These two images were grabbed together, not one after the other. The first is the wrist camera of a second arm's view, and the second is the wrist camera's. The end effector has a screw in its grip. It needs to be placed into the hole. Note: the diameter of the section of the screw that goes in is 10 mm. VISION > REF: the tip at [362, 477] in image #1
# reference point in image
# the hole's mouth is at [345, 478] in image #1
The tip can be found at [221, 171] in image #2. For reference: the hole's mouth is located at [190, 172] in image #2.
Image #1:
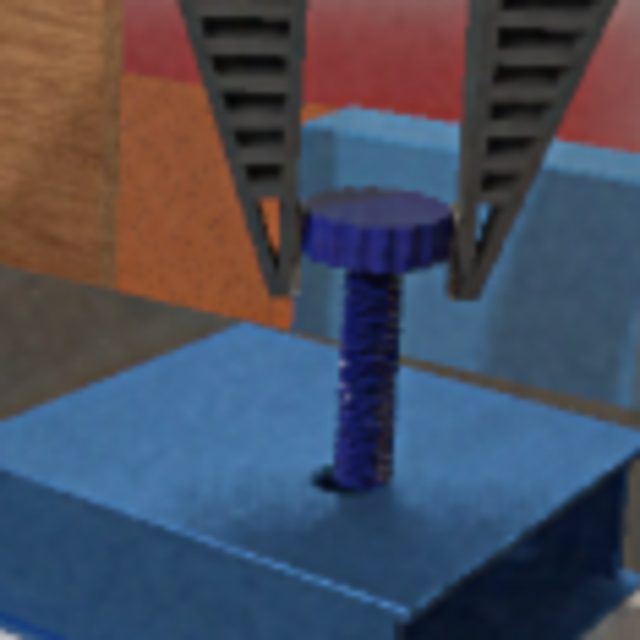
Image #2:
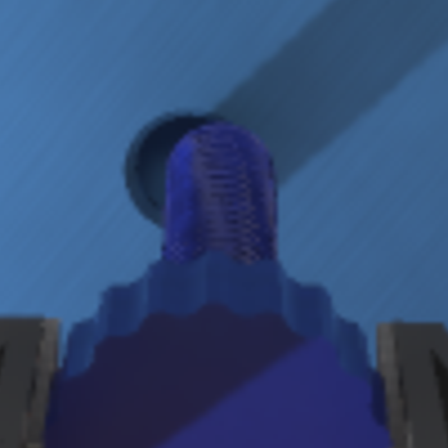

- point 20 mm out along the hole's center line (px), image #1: [351, 363]
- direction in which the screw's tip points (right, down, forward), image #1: [-0.05, 0.98, 0.21]
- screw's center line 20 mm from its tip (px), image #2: [219, 278]
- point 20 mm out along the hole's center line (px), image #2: [184, 279]
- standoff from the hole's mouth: 0 mm
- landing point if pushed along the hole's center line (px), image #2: [221, 170]
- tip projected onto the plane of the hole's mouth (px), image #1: [362, 478]
